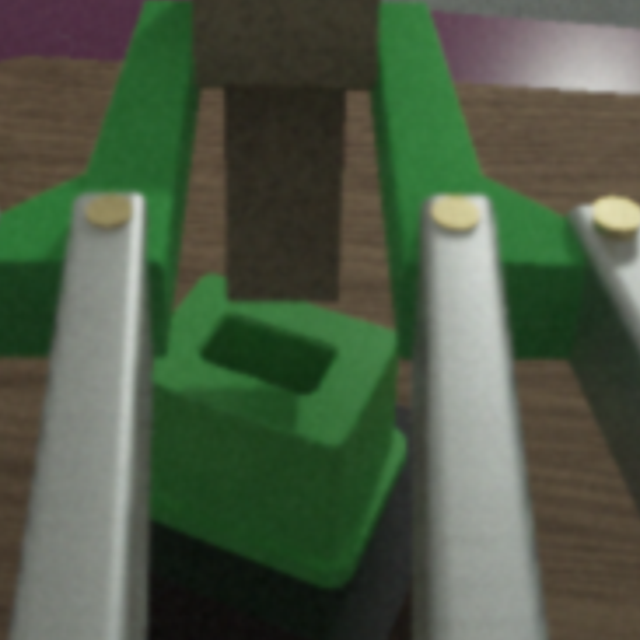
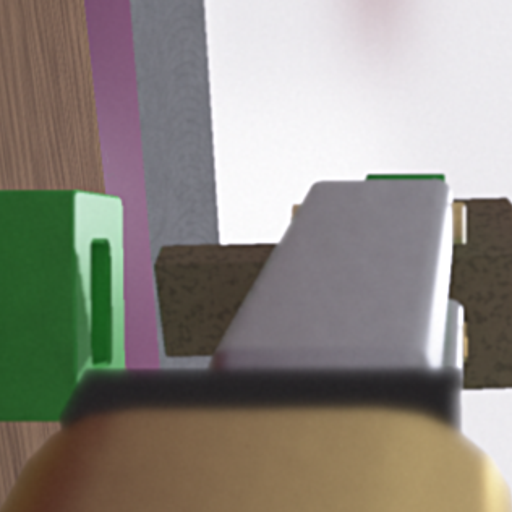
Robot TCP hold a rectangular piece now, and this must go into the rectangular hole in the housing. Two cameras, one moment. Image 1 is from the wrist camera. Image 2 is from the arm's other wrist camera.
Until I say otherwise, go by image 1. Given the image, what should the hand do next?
Tilt the rectangular piece's rear end 4 degrees toward the viewer, pivoting on its tip. Turn it 24 degrees clockwise, as seen from its rear end. Move the rectangular piece 2.1 mm to the left and 4.7 mm toward the viewer. Then guide it straight in.

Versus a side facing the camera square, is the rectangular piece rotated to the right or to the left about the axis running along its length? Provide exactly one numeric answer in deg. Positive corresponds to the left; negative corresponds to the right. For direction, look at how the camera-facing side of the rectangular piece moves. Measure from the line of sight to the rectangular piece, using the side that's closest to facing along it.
0

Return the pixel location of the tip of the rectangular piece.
(282, 287)

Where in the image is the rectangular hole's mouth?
(267, 352)

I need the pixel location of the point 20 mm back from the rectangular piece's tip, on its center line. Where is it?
(284, 167)

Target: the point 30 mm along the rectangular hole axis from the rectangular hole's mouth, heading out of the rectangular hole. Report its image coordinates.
(267, 179)

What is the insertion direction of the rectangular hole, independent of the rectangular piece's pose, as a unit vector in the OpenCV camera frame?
[-0.02, 0.88, 0.48]

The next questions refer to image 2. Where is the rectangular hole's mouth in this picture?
(101, 303)

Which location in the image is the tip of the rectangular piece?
(163, 301)

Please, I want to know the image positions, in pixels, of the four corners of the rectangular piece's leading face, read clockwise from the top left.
(160, 244), (172, 336), (165, 359), (152, 264)

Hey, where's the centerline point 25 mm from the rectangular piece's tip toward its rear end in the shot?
(329, 296)

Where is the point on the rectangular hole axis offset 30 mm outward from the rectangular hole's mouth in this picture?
(305, 302)

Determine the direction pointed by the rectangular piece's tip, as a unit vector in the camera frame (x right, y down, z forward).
[-1.00, 0.03, -0.06]

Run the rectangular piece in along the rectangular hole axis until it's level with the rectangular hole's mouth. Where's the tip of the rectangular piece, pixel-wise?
(111, 301)

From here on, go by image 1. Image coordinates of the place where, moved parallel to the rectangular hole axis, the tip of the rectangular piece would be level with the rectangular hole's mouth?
(282, 329)

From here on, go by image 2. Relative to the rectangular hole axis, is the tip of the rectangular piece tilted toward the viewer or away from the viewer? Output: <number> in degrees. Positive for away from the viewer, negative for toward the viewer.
-3

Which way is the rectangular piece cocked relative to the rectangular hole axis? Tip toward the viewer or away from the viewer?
toward
